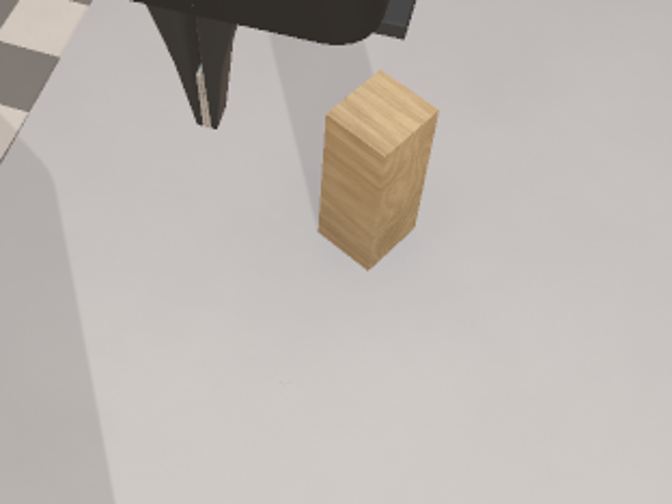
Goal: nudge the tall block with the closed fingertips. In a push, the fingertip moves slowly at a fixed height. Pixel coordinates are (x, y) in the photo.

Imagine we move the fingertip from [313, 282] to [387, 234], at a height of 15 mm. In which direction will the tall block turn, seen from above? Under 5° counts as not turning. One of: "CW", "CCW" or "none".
CCW

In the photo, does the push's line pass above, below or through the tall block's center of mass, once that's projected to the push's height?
Below it

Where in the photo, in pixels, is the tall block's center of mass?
[374, 175]

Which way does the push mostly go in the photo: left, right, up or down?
right
